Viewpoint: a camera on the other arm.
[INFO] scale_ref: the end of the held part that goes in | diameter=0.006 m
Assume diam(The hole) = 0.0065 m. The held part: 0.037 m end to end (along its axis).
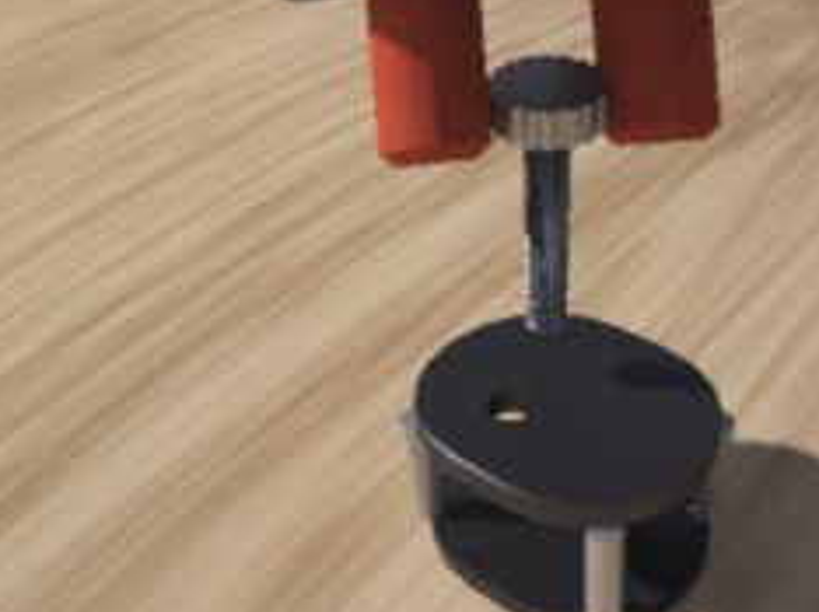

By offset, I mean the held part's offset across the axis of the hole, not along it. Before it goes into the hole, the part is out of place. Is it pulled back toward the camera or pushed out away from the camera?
Pushed out
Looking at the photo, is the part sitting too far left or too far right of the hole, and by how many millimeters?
Too far right, 5.5 mm
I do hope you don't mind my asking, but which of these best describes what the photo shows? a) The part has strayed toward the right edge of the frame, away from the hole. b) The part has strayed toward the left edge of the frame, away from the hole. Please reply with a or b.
a
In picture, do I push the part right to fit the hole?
No
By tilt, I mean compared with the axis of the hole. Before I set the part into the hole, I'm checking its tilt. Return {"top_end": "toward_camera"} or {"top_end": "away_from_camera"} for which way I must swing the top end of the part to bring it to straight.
{"top_end": "away_from_camera"}
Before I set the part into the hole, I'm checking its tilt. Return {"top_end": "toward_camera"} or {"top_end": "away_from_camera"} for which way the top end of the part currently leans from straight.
{"top_end": "toward_camera"}
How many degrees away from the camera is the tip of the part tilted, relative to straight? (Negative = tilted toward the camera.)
7.8°
